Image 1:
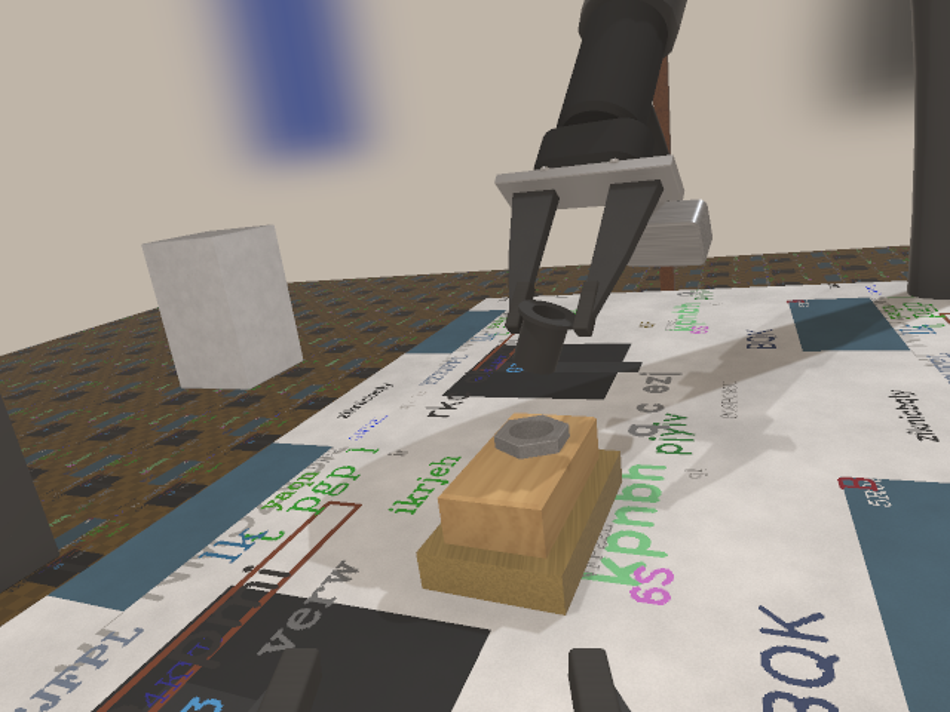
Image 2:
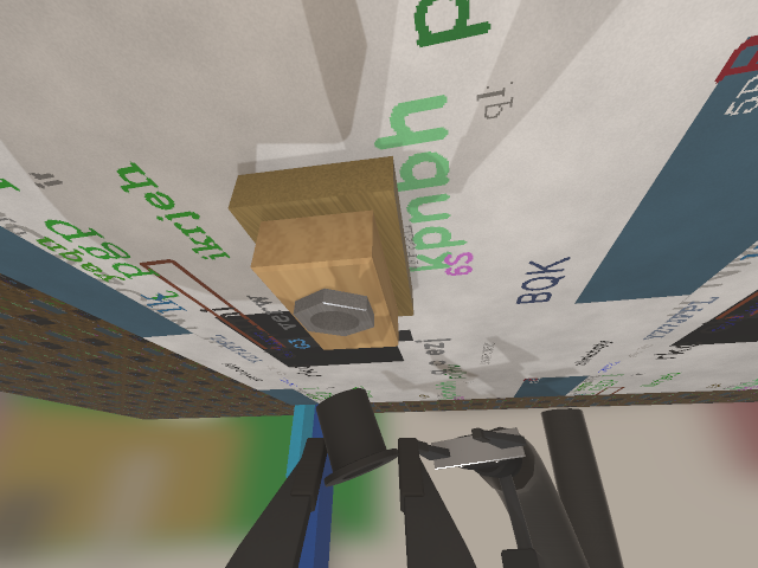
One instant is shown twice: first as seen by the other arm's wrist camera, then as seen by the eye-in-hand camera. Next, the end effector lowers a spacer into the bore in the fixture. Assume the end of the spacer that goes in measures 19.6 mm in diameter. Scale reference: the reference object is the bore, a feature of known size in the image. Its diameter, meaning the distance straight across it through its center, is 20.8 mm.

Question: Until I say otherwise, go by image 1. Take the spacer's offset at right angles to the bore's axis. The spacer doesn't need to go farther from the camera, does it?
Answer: Yes, it does.
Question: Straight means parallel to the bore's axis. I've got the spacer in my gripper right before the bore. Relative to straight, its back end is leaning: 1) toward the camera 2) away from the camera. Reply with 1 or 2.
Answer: 1
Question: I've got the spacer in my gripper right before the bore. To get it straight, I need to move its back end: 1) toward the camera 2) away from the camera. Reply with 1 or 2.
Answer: 2
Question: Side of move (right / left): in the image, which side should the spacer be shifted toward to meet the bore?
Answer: Left
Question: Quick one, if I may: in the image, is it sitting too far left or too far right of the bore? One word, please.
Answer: right
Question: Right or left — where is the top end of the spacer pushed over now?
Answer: It is pushed over to the right.
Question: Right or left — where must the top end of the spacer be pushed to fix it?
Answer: It must be pushed to the left.
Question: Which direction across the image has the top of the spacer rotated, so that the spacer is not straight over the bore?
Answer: Right
